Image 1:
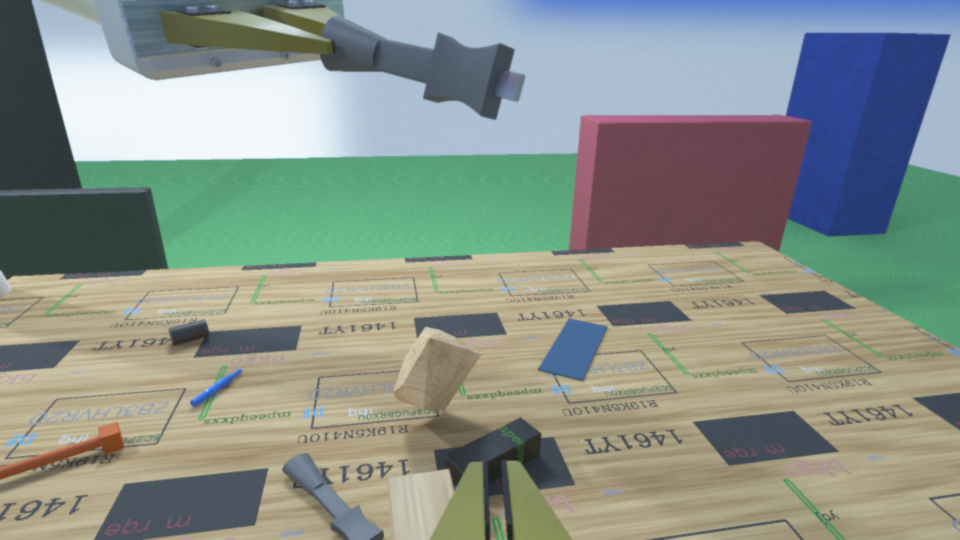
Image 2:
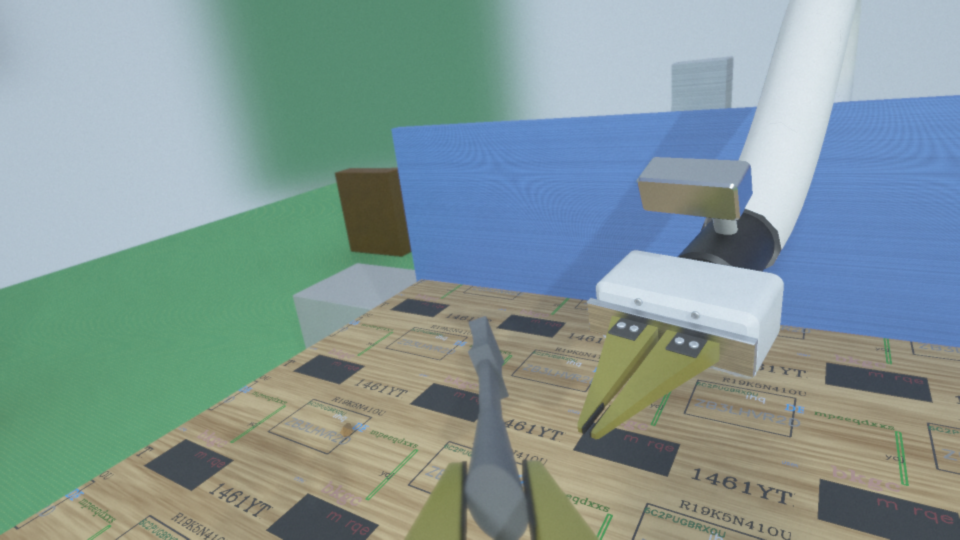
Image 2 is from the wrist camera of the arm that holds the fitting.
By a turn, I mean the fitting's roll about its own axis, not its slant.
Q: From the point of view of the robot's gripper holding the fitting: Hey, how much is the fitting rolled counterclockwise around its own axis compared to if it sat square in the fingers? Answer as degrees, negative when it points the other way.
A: 20
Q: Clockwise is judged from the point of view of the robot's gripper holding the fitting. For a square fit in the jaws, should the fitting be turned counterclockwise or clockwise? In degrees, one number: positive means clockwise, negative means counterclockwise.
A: 20
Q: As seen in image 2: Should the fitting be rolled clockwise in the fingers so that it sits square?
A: Yes
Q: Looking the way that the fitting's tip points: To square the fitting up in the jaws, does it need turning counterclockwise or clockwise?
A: Clockwise
